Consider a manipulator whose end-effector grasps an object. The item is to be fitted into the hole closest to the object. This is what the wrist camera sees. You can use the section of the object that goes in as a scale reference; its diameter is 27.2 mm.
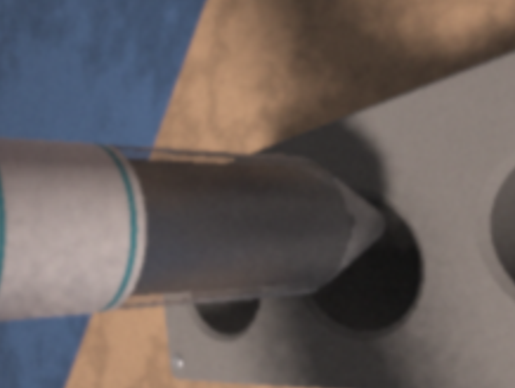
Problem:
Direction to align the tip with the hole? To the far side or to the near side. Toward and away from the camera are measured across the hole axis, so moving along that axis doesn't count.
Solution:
Far side

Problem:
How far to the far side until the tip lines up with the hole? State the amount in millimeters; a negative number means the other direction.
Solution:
6

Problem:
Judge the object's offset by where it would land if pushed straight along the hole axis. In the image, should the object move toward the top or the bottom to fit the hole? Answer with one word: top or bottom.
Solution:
bottom

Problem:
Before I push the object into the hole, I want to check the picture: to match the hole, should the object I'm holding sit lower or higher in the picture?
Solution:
lower

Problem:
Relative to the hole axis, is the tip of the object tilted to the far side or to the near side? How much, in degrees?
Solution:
1° to the near side

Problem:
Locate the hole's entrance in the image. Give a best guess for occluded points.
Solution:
(350, 262)

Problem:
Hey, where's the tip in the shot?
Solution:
(370, 223)

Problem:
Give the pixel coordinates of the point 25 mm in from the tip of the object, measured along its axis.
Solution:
(287, 224)

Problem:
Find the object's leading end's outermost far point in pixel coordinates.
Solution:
(356, 224)

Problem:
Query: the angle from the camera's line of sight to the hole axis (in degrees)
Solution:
37

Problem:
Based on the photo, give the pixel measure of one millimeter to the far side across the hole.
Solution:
3.9

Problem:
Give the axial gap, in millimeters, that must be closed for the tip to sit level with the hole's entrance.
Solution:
0 mm

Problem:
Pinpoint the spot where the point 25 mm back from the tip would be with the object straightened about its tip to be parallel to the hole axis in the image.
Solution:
(288, 223)

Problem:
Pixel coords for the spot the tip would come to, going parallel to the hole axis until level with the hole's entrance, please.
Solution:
(371, 223)
